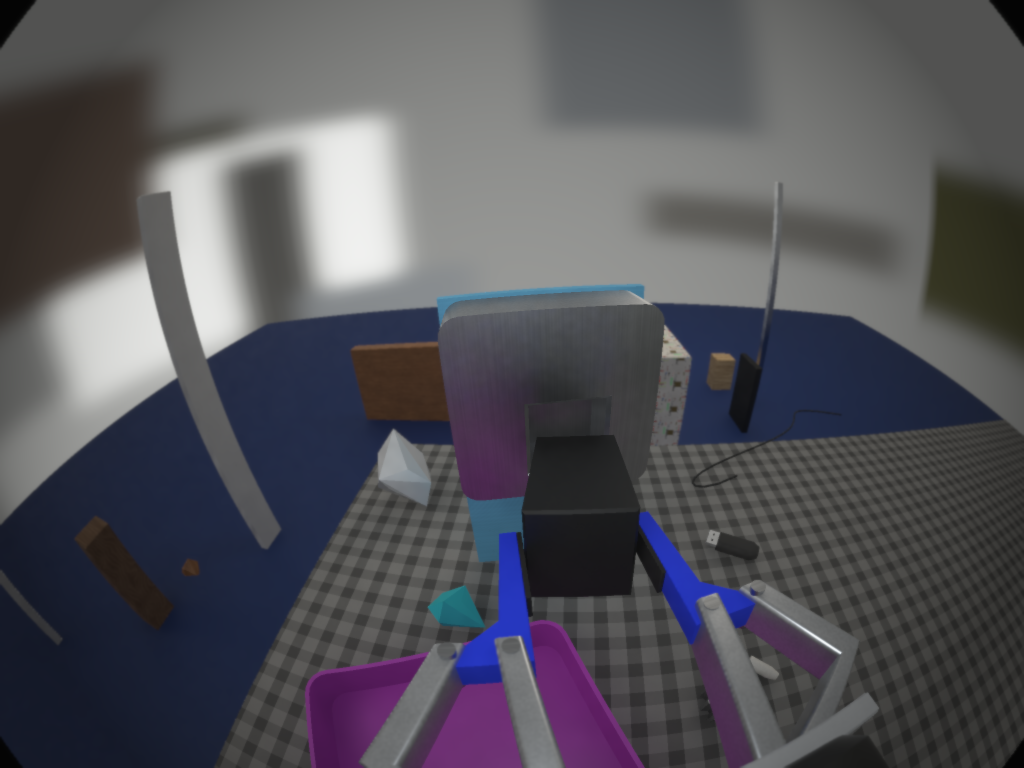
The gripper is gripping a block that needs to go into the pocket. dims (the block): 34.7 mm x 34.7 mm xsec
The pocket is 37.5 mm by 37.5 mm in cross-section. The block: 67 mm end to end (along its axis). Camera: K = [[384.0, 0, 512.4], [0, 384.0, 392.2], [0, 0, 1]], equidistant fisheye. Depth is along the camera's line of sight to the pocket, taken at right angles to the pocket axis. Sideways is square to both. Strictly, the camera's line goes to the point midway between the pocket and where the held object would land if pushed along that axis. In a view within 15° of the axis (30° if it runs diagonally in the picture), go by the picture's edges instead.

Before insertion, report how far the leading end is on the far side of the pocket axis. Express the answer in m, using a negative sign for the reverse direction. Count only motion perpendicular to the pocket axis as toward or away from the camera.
0.0076
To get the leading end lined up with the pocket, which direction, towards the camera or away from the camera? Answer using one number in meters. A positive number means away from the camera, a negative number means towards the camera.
-0.0076
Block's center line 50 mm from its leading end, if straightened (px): [604, 553]
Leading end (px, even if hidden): [575, 470]
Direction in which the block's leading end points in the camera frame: [0.13, -0.22, 0.97]
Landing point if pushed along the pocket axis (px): [568, 450]
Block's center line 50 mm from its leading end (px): [579, 529]
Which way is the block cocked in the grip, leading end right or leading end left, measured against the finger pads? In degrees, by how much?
Right, 11 deg
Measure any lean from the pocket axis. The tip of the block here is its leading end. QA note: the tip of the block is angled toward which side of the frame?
Right
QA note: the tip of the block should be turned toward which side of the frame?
Left
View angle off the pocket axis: 36 deg
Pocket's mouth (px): [568, 437]
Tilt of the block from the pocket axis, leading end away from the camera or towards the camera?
Away
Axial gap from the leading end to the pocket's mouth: 0.0160 m
